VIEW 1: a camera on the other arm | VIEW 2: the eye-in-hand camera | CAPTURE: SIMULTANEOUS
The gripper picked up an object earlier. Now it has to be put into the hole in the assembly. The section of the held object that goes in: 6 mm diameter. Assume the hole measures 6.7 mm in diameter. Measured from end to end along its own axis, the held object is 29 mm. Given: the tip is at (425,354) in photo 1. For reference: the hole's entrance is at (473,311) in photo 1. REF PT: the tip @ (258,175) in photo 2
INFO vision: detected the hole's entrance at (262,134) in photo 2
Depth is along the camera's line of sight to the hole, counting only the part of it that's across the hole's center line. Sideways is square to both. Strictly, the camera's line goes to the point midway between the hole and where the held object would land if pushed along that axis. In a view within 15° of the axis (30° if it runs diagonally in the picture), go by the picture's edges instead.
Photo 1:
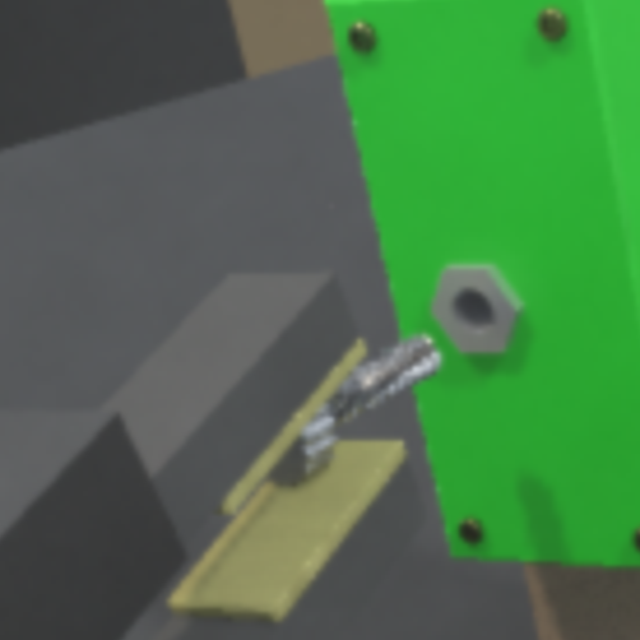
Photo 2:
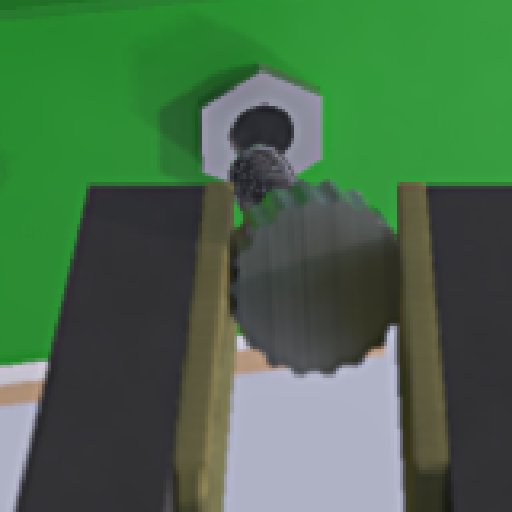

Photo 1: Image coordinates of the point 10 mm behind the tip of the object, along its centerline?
(373,381)

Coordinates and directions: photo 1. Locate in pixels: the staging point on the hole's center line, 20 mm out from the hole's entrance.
(399,365)

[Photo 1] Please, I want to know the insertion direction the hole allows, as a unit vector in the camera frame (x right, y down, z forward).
[0.41, -0.46, 0.79]

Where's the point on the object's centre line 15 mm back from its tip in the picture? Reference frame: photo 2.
(288,228)

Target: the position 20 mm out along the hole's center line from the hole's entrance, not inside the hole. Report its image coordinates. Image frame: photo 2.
(300,245)

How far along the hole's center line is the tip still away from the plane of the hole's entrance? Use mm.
10.8 mm

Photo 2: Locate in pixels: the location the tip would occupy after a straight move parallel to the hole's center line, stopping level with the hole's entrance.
(240,118)

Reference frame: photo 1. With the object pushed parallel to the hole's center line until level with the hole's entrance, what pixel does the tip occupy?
(464,326)

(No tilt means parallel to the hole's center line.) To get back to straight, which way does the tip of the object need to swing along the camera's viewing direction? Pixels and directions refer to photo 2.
Toward the camera

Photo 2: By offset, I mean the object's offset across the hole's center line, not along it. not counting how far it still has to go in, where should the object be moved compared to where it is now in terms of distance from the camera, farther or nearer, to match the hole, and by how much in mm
farther, 2.5 mm

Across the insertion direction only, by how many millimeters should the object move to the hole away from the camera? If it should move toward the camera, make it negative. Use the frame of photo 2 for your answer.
+2.5 mm

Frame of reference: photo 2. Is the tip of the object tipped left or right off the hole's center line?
Left
